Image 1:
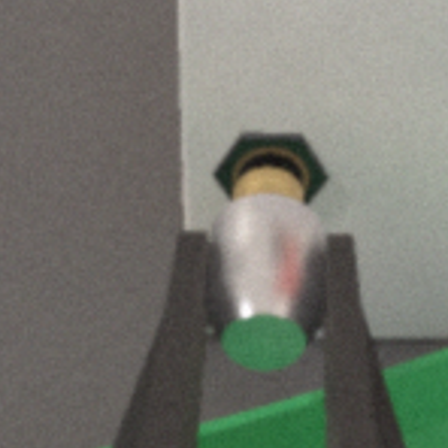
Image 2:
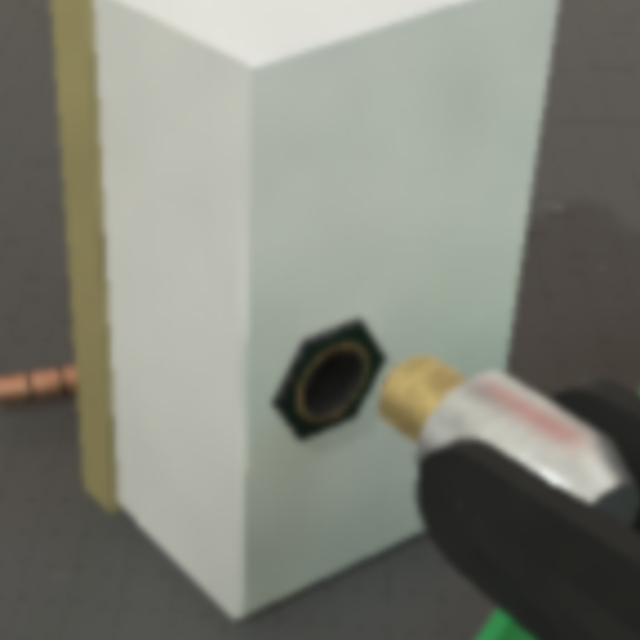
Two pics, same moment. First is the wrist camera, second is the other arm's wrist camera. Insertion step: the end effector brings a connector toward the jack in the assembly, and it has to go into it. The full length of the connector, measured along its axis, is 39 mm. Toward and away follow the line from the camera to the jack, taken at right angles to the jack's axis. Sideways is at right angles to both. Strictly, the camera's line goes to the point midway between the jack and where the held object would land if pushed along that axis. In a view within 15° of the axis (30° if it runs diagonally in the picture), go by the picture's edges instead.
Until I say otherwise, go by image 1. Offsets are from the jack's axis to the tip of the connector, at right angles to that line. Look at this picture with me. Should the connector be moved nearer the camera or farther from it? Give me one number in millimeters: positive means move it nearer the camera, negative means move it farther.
-9.1 mm
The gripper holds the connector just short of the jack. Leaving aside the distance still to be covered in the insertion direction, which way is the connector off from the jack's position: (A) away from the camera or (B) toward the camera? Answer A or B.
B
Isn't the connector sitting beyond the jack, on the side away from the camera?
No
